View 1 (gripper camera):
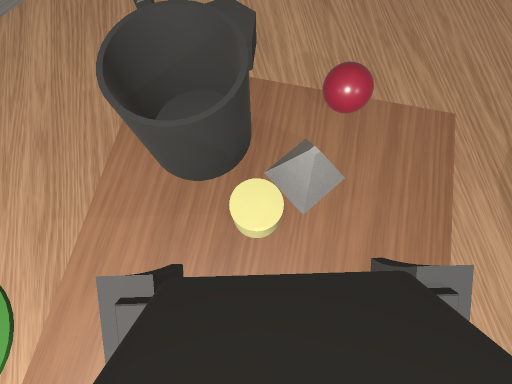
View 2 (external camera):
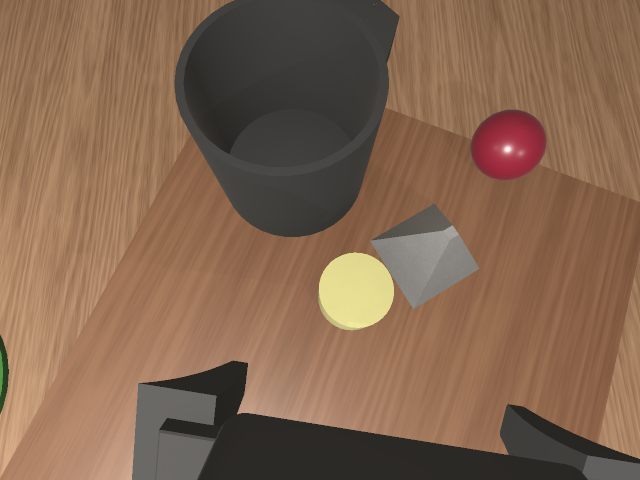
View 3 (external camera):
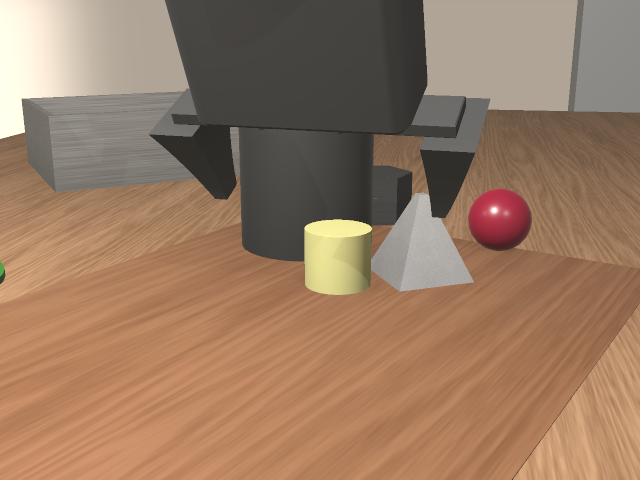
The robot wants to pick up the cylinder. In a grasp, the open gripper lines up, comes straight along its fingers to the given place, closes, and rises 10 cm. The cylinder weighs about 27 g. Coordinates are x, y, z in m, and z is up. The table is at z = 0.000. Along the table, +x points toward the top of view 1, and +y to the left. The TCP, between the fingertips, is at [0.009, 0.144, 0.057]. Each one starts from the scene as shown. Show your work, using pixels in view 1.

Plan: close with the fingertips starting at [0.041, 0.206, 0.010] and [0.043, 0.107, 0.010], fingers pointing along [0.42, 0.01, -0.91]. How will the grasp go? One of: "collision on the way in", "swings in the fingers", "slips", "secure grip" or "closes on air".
Open fingertips: [184, 229] and [324, 224]
Their height above the table: 0.010 m
Way in: clear.
The fingers overlap it by 0.022 m from their tips.
Width at the pads: 0.033 m
Once gripped, the pads press on it about 20° from head-on.
Weight: about 27 g
Center of mass: [256, 209]
The pads can hold that.
Answer: secure grip

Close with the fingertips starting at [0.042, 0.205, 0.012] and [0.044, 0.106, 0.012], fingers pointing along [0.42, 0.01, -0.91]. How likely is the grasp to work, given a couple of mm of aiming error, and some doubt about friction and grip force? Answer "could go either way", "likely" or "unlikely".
Open fingertips: [185, 227] and [326, 223]
Their height above the table: 0.012 m
Way in: clear.
The fingers overlap it by 0.021 m from their tips.
Width at the pads: 0.033 m
Once gripped, the pads press on it about 15° from head-on.
Weight: about 27 g
Center of mass: [256, 209]
The pads can hold that.
Answer: likely

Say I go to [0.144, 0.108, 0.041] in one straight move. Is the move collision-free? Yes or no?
Path of the gripper's tip: [277, 272] to [323, 75]
Height above the table: 0.057 m to 0.041 m
After 0.076 m, a finger hits the mug at [208, 141].
Answer: No

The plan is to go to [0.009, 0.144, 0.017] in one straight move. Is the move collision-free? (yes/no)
Path of the gripper's tip: [277, 272] to [273, 274]
Height above the table: 0.057 m to 0.017 m
Nothing is in the way.
Answer: yes

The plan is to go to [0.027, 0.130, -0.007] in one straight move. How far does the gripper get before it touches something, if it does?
Path of the gripper's tip: [277, 272] to [290, 250]
Height above the table: 0.057 m to -0.007 m
After 0.058 m, a finger hits the table at [358, 257].
Answer: About 0.058 m

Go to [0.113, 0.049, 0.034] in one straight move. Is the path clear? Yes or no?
Path of the gripper's tip: [277, 272] to [408, 118]
Height above the table: 0.057 m to 0.034 m
After 0.105 m, a finger hits the solid steel pyramid at [303, 153].
Answer: No
